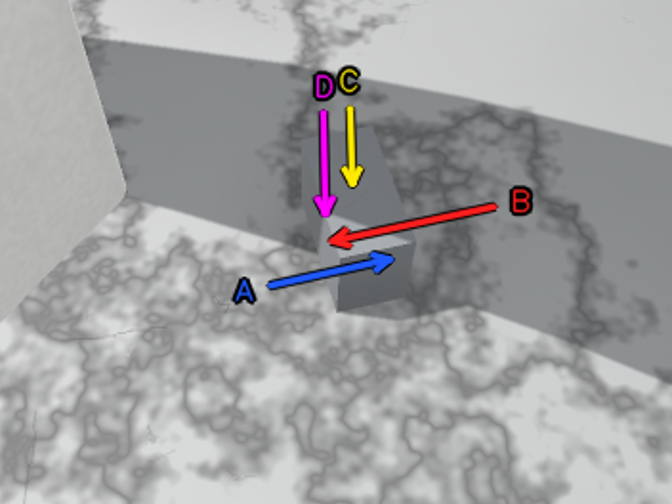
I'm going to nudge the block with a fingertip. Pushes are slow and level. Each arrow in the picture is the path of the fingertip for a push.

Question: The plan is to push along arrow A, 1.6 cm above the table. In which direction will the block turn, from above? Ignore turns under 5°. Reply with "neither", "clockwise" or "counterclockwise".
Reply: counterclockwise
